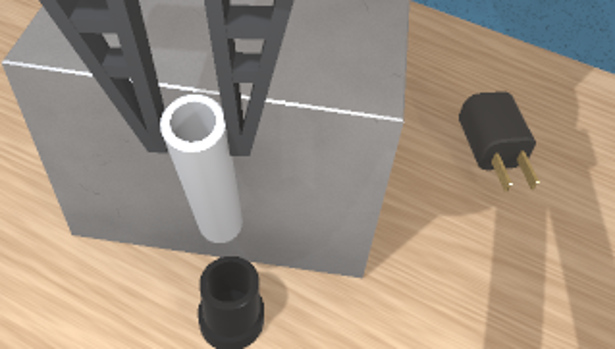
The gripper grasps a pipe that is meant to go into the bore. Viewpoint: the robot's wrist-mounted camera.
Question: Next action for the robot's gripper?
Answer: Tilt the pipe's back end 3° right and 16° away from the camera, pivoting on its bottom. Shift the pipe 1 mm right and 13 mm towards the camera. Then guide it straight in.
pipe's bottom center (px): (220,221)
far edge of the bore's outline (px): (227,261)
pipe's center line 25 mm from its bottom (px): (213,196)
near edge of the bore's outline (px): (230,302)
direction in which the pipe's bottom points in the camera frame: [-0.08, 0.43, 0.90]
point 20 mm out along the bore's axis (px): (227,250)
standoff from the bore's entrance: 17 mm
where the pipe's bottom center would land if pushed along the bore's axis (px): (222,248)
